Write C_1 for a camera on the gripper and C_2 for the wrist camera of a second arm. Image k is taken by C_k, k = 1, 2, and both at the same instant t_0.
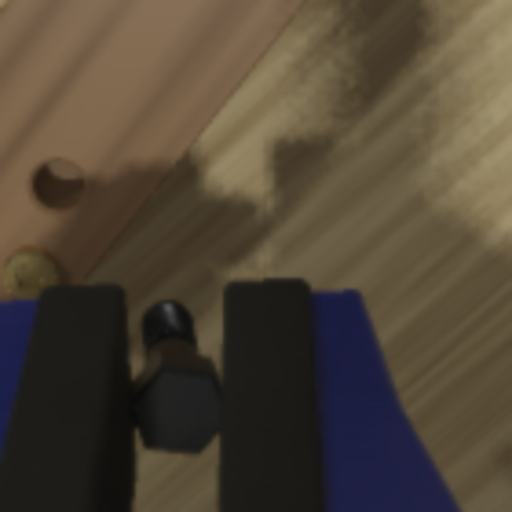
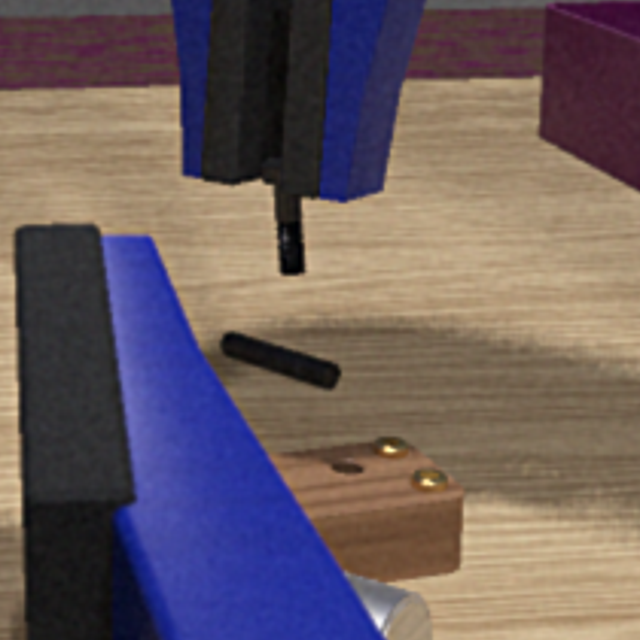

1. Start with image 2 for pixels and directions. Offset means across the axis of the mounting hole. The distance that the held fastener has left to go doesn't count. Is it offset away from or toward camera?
Away
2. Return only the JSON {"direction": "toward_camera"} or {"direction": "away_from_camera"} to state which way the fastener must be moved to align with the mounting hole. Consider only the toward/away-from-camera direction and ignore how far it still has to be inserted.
{"direction": "toward_camera"}
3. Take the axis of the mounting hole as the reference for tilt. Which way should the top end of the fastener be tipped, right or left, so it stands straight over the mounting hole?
It should be tipped right.
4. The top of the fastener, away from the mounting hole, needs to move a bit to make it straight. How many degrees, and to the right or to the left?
5.4° to the right
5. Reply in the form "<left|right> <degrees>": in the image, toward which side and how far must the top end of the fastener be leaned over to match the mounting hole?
right 5.4
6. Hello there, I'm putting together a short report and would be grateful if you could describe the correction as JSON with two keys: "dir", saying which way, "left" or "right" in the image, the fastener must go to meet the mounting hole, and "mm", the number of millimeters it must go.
{"dir": "right", "mm": 11}
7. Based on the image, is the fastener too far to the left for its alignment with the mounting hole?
Yes
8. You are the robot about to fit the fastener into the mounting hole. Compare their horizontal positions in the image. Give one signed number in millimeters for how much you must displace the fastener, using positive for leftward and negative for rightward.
-11 mm
